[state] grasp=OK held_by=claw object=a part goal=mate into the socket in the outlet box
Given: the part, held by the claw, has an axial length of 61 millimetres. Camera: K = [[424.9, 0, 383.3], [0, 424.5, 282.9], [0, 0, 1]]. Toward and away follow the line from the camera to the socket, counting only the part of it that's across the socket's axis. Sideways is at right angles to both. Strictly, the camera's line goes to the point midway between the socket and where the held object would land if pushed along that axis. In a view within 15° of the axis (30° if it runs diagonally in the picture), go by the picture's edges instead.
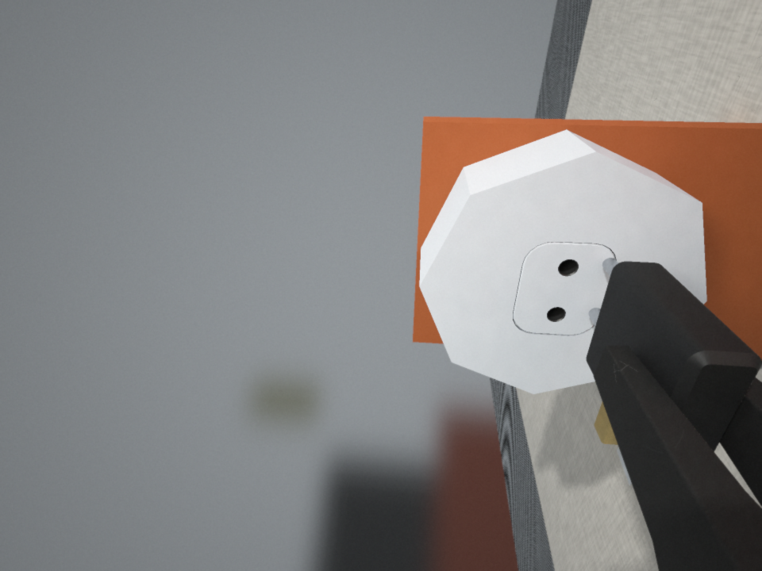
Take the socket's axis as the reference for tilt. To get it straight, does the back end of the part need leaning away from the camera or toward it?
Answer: Away from the camera
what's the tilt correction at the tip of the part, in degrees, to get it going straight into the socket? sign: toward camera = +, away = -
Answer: +3°
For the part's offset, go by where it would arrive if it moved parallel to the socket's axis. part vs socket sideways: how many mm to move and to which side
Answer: 11.4 mm, left
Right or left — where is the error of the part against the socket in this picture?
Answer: Right
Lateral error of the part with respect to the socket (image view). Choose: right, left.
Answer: Right
